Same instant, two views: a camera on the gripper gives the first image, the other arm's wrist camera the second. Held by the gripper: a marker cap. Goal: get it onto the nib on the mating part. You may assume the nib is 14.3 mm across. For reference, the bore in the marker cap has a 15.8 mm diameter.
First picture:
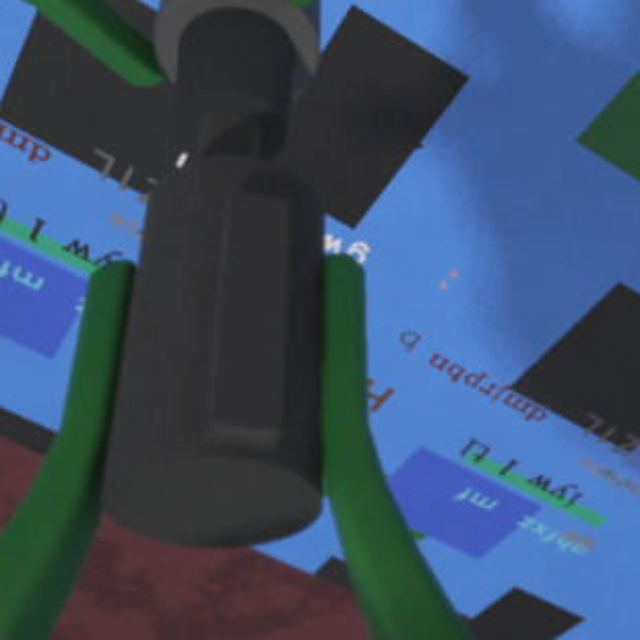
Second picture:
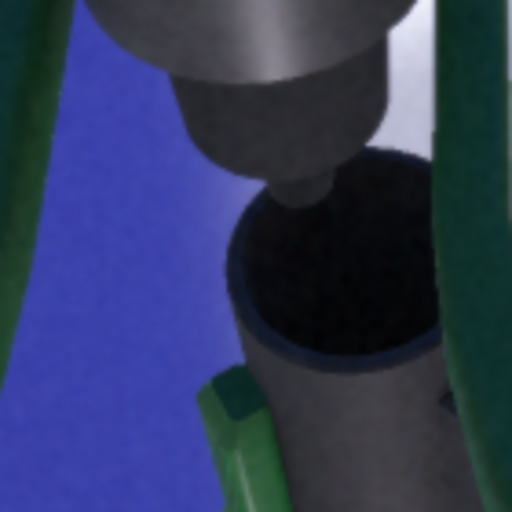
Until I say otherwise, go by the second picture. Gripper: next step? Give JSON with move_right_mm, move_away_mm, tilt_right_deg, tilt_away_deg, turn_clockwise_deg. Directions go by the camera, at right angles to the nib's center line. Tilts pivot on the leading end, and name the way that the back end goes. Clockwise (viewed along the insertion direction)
{"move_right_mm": -3.1, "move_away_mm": 2.1, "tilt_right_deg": 0, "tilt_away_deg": 0, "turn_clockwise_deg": 0}
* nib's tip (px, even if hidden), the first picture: (224, 189)
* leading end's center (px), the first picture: (237, 215)
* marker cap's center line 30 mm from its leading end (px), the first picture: (215, 486)
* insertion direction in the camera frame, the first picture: [-0.05, -0.79, 0.61]
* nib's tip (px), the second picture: (300, 180)
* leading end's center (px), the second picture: (358, 252)
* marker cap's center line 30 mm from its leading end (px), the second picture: (388, 460)
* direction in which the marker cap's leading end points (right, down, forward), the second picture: [0.00, -0.70, -0.72]
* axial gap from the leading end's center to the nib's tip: 6.3 mm
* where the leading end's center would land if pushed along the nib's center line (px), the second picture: (351, 197)
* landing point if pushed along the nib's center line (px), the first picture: (240, 169)
